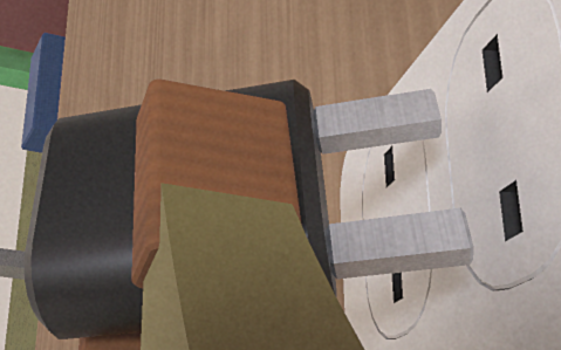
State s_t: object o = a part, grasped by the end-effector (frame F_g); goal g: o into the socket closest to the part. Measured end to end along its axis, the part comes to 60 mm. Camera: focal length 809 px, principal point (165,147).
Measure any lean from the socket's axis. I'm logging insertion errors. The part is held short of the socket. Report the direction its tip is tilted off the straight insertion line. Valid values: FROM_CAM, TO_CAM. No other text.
TO_CAM

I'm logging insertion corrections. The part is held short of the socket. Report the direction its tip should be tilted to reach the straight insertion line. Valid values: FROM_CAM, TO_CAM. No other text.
FROM_CAM

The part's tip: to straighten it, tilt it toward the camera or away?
Away, by 17°.

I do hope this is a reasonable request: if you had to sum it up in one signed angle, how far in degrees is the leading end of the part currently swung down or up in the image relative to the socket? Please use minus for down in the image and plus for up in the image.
+13°

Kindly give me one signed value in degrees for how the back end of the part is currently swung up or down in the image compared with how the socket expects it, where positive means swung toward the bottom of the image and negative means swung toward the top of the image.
+13°

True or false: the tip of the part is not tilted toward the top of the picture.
False

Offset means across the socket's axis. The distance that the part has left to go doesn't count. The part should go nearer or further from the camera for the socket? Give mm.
Nearer, 2 mm.

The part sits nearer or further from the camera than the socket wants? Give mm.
Further, 2 mm.

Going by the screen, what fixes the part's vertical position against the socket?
Bring it higher
